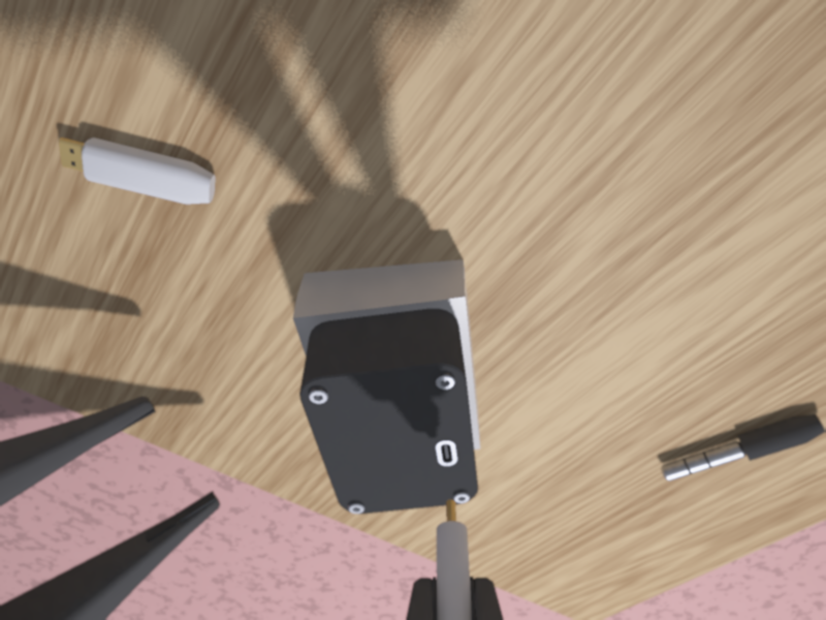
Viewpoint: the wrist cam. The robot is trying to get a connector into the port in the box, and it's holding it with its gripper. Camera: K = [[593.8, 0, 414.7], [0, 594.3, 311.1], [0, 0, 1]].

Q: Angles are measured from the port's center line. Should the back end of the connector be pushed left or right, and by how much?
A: Right, 3°
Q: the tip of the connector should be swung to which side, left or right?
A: left
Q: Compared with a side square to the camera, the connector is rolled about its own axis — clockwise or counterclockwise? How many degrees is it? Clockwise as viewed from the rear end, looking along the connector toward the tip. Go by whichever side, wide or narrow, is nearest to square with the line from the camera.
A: 0°
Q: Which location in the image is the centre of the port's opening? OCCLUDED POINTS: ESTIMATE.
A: x=446, y=453
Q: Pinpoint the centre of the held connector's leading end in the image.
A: x=451, y=508
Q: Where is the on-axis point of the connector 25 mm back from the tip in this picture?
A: x=454, y=604
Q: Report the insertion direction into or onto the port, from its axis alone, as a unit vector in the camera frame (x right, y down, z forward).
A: [-0.03, -0.62, 0.78]
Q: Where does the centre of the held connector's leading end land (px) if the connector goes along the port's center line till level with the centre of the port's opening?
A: x=446, y=451
